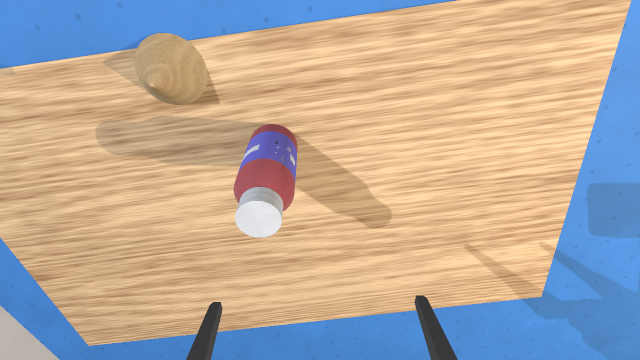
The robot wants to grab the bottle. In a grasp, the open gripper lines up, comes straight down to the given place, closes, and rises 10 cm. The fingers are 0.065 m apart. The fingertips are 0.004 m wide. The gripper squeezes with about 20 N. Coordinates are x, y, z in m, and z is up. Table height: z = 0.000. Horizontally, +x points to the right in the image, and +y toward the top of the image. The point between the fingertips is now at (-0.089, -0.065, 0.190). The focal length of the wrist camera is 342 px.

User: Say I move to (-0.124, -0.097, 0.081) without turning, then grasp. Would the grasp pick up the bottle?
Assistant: Yes.

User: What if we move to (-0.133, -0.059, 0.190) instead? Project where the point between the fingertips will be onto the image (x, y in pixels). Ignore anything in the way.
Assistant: (180, 292)

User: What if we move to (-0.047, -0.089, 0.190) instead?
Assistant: (430, 343)

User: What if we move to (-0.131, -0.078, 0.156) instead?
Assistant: (219, 260)

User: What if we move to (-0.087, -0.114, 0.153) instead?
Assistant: (321, 308)

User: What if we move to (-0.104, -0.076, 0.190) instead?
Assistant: (275, 324)
